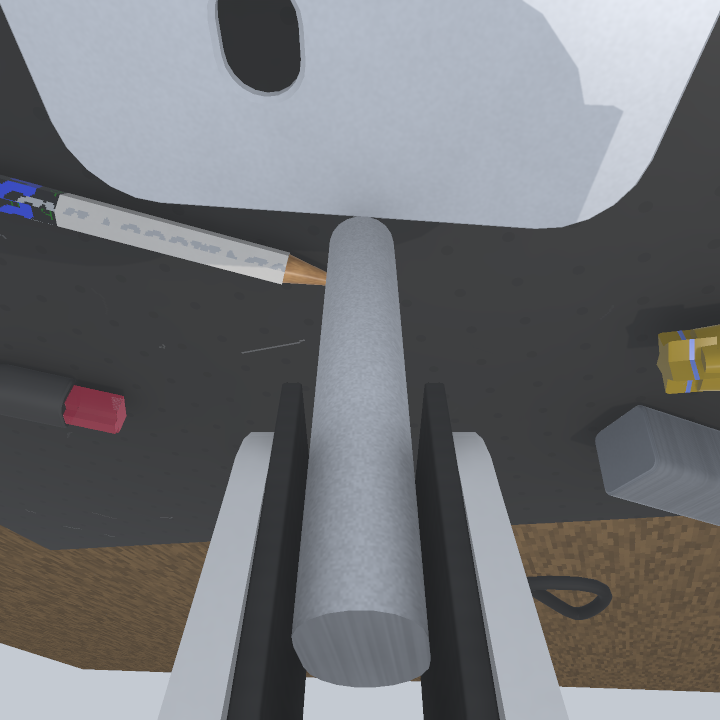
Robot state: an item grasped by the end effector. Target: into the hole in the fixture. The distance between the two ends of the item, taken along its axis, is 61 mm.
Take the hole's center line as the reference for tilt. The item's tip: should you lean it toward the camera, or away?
toward

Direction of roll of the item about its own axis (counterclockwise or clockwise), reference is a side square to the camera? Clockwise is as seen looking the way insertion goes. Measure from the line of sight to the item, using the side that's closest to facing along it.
Counterclockwise

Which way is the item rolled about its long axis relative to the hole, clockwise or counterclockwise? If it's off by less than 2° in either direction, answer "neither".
Counterclockwise

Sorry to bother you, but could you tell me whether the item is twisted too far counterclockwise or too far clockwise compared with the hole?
Counterclockwise

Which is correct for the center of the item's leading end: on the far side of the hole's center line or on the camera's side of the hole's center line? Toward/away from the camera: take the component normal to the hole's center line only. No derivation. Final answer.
Far side

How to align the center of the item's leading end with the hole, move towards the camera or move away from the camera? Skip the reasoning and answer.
Towards

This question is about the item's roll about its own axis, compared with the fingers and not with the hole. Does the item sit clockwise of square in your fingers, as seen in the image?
No

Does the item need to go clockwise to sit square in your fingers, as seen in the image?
Yes

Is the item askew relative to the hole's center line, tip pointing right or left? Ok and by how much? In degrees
2° left

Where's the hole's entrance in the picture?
[257, 42]

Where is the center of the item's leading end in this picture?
[363, 256]

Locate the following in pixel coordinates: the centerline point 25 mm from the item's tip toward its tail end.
[363, 355]

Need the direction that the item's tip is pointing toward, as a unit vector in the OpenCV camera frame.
[0.00, -0.64, 0.76]

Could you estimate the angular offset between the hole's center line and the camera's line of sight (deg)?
25

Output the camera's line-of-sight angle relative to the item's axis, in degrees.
30

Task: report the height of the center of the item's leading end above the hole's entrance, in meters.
0.004

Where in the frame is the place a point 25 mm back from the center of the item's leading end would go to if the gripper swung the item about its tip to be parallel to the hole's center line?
[346, 379]

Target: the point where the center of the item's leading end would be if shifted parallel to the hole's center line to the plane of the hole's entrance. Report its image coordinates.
[365, 240]
